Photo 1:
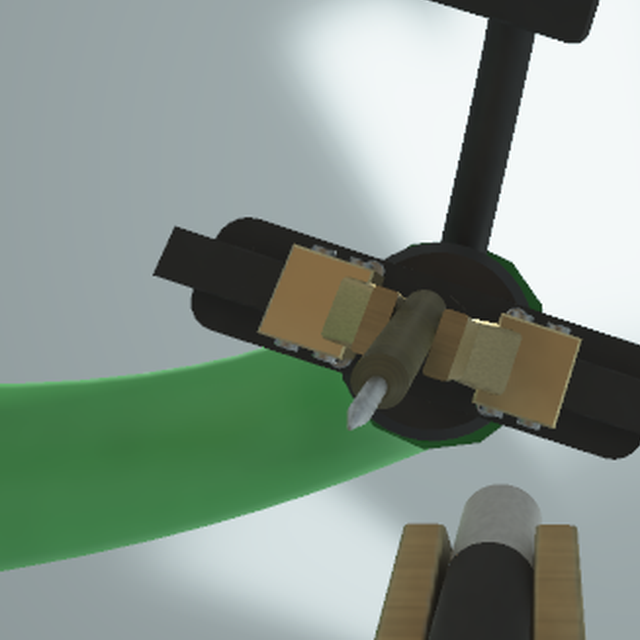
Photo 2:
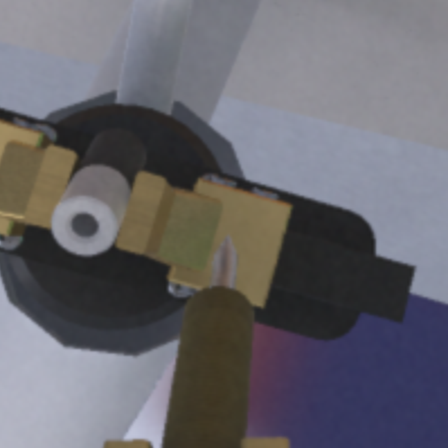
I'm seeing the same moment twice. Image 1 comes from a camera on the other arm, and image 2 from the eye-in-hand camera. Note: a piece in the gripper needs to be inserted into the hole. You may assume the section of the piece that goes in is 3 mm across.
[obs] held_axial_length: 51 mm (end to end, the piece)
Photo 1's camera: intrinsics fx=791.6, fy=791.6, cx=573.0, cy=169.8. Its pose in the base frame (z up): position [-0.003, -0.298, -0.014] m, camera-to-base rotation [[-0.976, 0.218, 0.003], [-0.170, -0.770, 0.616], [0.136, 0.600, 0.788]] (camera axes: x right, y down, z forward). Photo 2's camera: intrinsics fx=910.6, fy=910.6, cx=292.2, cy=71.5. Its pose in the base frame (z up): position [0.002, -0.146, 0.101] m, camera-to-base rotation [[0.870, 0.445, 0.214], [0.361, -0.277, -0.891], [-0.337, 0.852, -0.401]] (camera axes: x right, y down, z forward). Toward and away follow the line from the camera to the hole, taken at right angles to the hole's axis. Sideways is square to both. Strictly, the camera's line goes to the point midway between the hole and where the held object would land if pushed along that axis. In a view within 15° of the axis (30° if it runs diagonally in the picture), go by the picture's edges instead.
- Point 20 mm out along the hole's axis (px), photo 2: (44, 312)
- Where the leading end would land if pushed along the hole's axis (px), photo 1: (334, 454)
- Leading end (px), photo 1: (349, 428)
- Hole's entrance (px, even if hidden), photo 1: (502, 518)
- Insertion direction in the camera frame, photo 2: [0.01, -0.33, 0.95]
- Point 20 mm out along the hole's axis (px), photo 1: (519, 427)
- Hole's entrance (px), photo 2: (83, 227)
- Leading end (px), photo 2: (228, 236)
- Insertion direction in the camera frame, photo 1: [-0.03, 0.19, -0.98]
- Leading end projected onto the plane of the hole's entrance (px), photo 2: (231, 216)
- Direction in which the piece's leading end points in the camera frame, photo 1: [0.01, 0.10, -0.99]
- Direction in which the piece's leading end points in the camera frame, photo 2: [0.00, -0.42, 0.91]

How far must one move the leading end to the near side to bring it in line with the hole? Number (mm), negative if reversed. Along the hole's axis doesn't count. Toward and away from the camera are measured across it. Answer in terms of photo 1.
-0.5
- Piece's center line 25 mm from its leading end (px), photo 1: (395, 357)

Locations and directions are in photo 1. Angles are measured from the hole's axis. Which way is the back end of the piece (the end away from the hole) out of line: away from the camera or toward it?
Away from the camera

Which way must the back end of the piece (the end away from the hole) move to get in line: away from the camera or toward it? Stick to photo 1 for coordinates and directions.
Toward it
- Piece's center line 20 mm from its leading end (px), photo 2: (215, 343)

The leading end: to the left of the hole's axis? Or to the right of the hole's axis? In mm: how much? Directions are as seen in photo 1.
Left, 20.1 mm

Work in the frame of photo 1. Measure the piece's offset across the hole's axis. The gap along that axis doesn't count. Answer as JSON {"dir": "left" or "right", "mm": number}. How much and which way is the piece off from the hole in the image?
{"dir": "left", "mm": 20.1}
